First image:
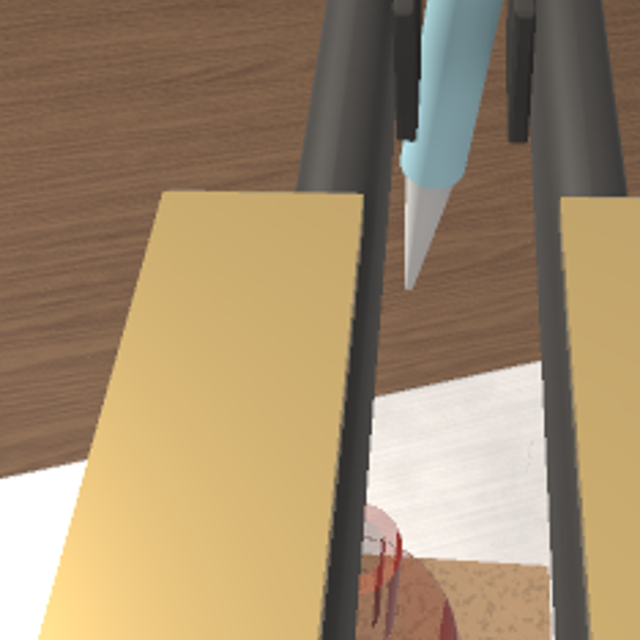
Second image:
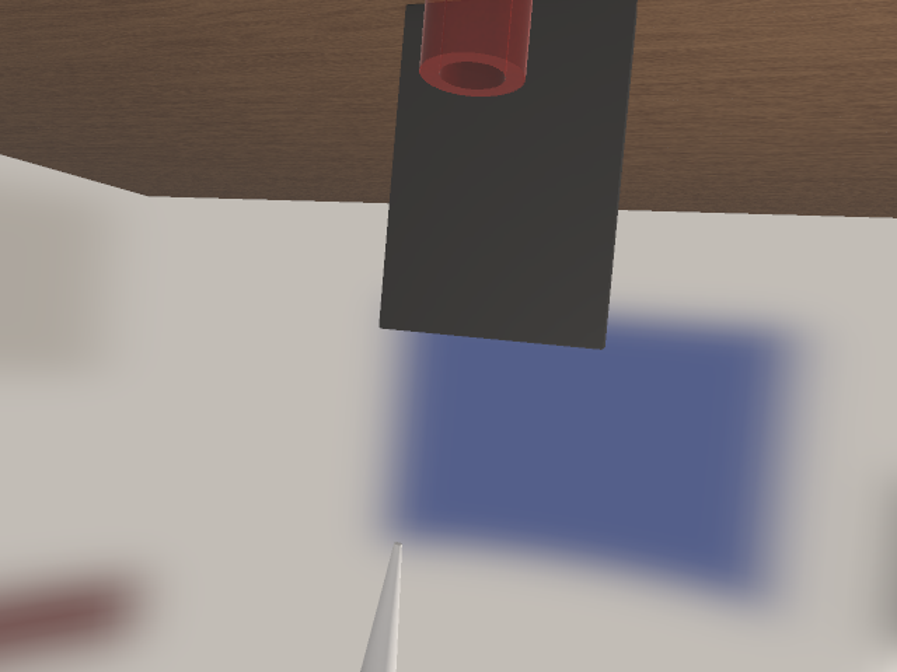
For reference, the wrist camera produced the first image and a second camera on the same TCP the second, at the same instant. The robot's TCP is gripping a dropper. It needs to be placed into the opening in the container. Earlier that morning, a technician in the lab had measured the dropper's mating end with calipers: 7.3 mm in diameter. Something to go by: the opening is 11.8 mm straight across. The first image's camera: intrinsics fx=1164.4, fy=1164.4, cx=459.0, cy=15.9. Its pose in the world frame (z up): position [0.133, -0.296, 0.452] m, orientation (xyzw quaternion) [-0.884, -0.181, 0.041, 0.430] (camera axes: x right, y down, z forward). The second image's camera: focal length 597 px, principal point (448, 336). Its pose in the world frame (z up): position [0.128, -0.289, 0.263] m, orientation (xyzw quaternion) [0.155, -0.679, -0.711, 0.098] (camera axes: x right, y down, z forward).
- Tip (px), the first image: (408, 285)
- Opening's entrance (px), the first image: (355, 547)
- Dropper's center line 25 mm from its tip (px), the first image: (429, 181)
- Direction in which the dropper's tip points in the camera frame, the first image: [-0.15, 0.75, 0.65]
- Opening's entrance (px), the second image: (472, 76)
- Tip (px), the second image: (398, 543)
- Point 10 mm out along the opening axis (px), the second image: (467, 133)
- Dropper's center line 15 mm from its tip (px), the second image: (385, 625)
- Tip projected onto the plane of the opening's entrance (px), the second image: (438, 72)
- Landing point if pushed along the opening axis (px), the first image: (385, 549)
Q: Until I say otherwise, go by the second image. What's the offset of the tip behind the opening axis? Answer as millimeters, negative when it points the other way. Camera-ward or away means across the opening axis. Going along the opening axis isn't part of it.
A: 0.0
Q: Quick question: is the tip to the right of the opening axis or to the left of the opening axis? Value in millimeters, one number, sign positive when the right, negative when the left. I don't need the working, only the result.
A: -6.0
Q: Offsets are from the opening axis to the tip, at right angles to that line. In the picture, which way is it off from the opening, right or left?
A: left
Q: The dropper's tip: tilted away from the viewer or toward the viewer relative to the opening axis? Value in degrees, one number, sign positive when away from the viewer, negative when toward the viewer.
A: 2
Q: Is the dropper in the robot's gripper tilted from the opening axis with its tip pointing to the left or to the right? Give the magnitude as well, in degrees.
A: Right, 4 deg
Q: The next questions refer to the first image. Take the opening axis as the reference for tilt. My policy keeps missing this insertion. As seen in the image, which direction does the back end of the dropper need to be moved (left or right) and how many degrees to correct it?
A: Left, 4 degrees
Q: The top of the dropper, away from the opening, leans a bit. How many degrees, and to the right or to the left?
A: 4° to the right
